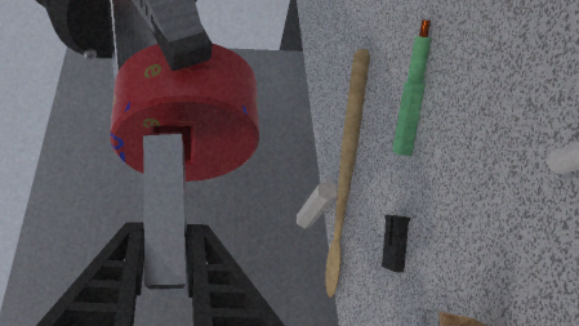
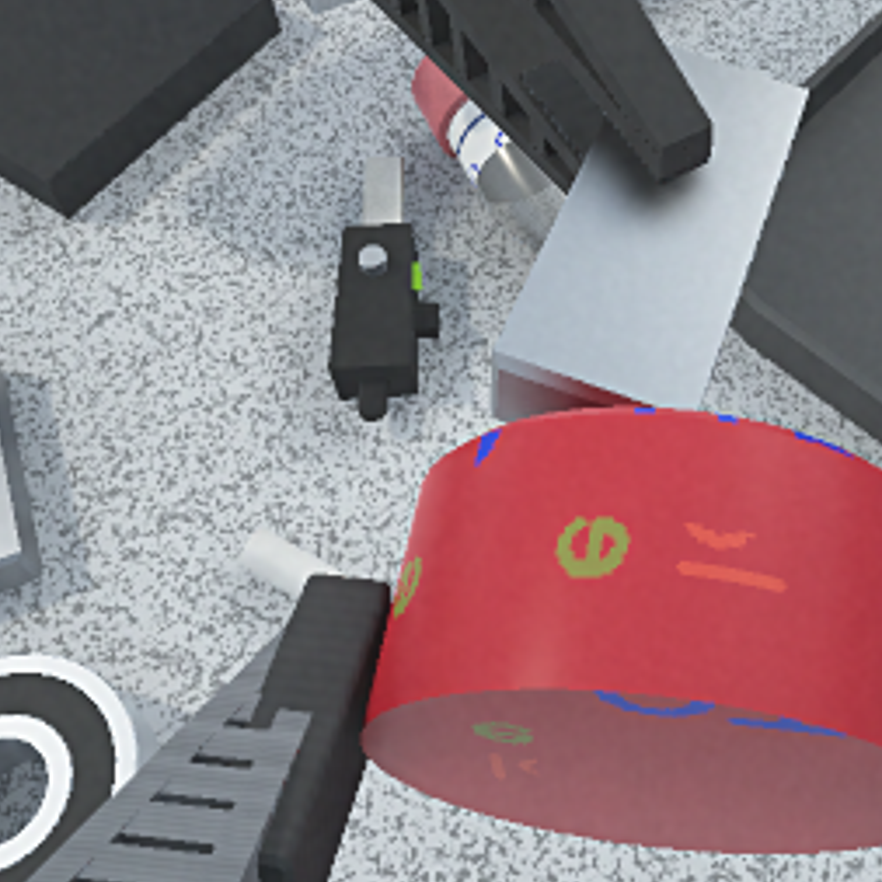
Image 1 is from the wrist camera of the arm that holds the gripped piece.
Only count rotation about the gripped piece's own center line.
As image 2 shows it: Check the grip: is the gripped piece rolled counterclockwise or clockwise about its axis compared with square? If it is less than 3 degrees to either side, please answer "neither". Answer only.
clockwise
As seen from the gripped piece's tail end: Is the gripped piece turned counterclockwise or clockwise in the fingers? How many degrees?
counterclockwise, 5.0 degrees
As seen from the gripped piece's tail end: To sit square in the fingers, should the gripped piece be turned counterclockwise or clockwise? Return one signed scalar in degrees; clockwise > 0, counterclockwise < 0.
+5.0
